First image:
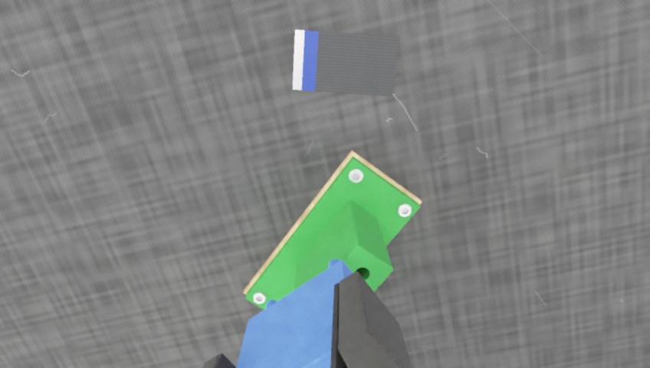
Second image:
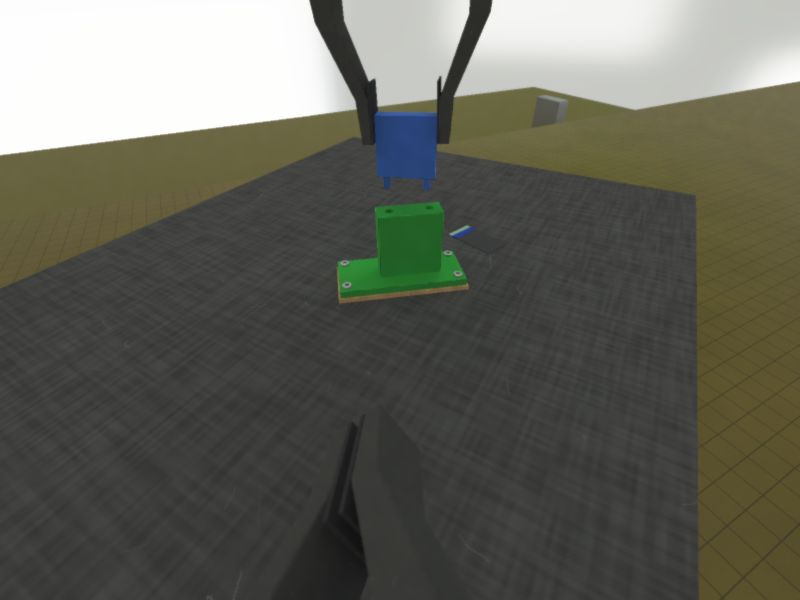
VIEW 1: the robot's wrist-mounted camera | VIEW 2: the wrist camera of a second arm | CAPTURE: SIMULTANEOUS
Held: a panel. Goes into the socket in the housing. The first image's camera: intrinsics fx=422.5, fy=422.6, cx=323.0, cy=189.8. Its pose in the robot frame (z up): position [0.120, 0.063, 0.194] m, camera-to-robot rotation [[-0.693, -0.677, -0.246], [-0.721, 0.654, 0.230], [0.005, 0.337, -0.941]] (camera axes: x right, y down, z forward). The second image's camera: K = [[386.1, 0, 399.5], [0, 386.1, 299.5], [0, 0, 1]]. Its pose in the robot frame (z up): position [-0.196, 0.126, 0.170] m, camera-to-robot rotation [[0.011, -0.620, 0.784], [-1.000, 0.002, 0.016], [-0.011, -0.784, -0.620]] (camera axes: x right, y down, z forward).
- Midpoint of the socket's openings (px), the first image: [339, 299]
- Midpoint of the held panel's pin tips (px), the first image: [303, 284]
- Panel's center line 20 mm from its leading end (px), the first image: [300, 319]
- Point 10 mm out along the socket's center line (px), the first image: [341, 316]
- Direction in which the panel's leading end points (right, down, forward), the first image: [-0.01, -0.34, 0.94]
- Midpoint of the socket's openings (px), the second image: [409, 209]
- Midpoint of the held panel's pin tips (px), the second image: [406, 188]
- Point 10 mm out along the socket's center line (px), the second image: [409, 195]
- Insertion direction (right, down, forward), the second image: [0.01, 0.78, 0.62]
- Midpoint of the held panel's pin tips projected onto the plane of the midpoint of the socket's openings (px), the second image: [406, 198]
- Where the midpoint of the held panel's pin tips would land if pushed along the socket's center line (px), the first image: [304, 273]

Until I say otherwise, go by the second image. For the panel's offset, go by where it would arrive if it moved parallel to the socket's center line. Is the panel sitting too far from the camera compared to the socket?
Yes

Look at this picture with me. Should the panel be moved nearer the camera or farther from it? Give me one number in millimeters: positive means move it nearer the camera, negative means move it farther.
+17.7 mm

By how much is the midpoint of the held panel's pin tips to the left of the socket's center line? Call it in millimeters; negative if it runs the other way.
+1.9

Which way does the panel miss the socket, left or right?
left

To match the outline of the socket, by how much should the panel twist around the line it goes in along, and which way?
Anticlockwise, 18°.
